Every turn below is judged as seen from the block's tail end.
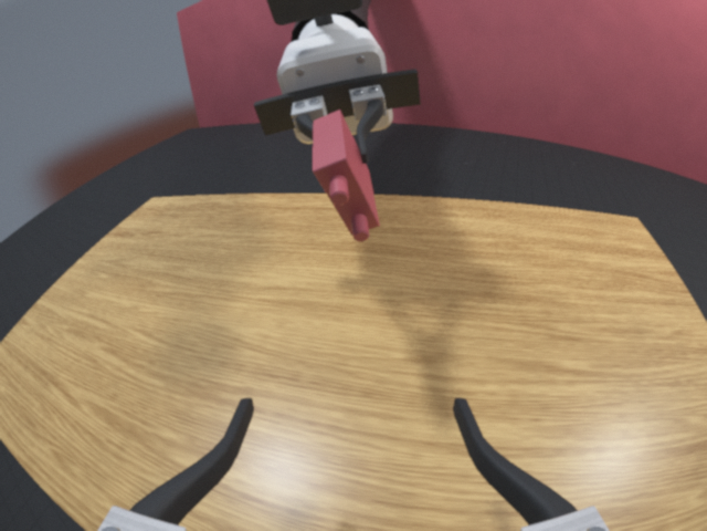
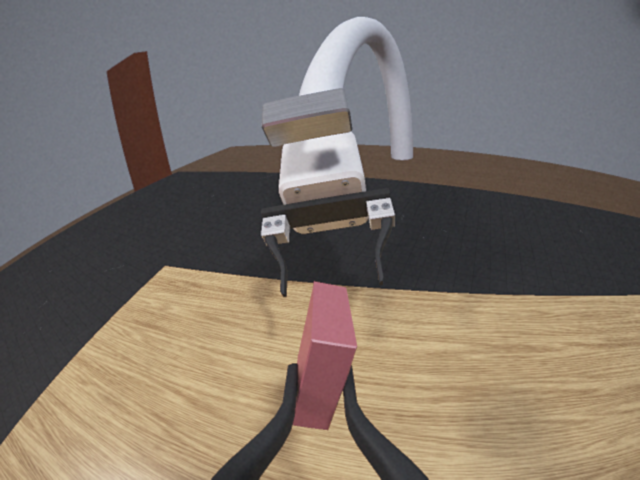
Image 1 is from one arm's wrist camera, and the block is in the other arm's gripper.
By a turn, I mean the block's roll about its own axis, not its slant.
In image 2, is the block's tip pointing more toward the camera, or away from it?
away

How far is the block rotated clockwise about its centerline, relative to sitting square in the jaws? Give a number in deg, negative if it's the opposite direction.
12
